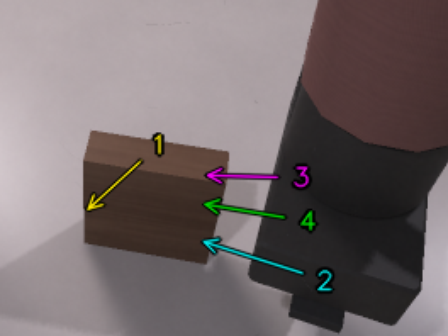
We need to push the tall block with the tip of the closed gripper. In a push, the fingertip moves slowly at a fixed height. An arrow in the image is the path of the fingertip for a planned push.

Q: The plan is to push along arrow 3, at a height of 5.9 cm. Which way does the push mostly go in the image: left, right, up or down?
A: left

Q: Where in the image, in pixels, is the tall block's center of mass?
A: (151, 200)

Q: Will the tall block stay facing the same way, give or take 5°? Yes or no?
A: Yes
